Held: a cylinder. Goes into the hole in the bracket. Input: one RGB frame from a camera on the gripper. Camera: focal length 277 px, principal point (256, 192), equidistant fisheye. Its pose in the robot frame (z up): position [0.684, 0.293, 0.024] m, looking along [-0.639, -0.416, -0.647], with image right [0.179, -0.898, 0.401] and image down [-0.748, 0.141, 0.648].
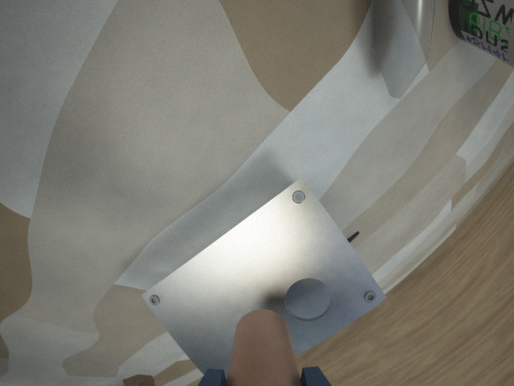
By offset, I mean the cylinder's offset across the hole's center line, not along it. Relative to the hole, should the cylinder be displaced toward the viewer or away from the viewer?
Toward the viewer

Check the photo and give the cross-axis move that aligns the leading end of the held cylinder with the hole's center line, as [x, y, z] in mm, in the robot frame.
[8.9, -14.5, 4.1]

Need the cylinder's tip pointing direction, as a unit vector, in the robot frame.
[-0.65, -0.42, -0.63]

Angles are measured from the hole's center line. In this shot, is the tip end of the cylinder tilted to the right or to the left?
It's tilted to the left.

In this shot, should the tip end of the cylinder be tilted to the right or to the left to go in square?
It should be tilted to the right.

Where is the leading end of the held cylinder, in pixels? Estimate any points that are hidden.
(262, 333)

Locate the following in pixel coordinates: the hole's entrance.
(308, 300)

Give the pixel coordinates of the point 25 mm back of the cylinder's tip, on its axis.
(263, 373)

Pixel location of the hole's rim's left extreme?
(285, 298)

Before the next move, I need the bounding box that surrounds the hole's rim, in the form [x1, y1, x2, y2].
[284, 278, 331, 321]

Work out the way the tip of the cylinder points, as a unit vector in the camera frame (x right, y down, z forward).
[0.01, 0.02, 1.00]

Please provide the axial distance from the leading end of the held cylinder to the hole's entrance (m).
0.0187 m

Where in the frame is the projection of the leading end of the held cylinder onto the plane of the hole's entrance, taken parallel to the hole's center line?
(268, 312)
